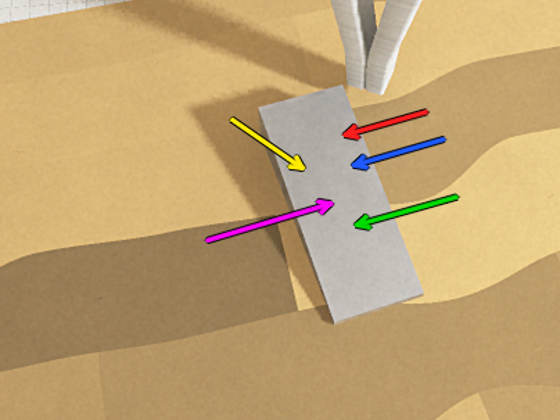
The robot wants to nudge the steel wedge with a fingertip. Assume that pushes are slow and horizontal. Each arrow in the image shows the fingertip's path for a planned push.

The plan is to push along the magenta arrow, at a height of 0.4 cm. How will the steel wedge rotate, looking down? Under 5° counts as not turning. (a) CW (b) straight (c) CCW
c
